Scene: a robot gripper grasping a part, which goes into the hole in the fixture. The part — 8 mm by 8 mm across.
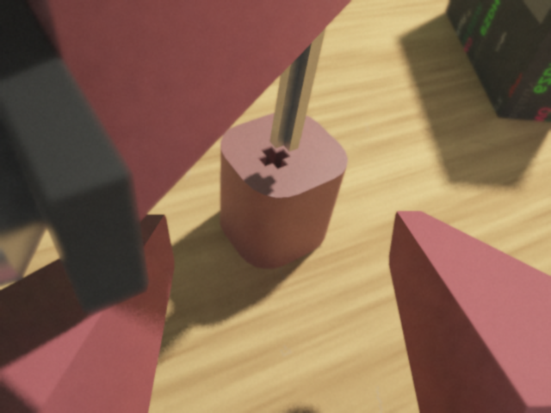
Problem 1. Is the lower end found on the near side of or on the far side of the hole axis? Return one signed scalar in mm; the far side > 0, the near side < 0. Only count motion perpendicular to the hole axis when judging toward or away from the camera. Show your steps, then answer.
Lower end at (285, 141), hole at (274, 157)
Gap along the axis ≈ 10.1 mm
Pushed straight in, it lands at (281, 168)
Its miss has a component of 10.1 px to the near side
Scale that way ≈ 2.43 px/mm
Offset = 10.1 / 2.43 = 4.2 mm
Final answer: -4.2
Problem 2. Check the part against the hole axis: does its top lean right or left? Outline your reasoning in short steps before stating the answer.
Lower end at (285, 141)
20 mm back along its center line: (297, 78)
If it were straight, that would be at (294, 77)
The difference has a component of 2.7 px right
At about 4.26 px/mm, that's 2.7 / 4.26 = 0.6 mm
Its top leans asin(0.6 / 20) = 2° that way, so its lower end points left
Final answer: Right
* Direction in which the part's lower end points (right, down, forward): [-0.14, 0.63, 0.76]
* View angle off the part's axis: 49°
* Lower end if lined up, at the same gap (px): (277, 130)
